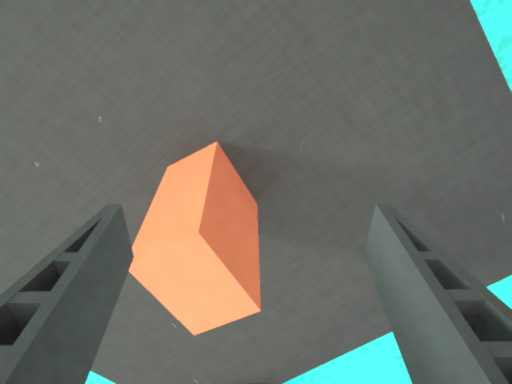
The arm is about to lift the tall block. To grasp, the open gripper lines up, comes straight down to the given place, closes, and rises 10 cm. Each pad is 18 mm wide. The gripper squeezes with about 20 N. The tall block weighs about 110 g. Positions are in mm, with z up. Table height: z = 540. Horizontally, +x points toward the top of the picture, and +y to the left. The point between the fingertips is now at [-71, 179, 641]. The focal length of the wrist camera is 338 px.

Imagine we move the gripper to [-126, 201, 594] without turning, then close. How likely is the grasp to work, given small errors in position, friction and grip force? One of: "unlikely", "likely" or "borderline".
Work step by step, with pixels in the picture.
Open fingertips: [134, 262] and [271, 262]
Their height above the table: 54 mm
Way in: clear.
The fingers overlap it by 26 mm from their tips.
Width at the pads: 43 mm
Once gripped, the pads press on it head-on.
Weight: about 110 g
Center of mass: [206, 227], 11 mm horizontally from the middle of where it's gripped
The pads can hold that.
Answer: likely
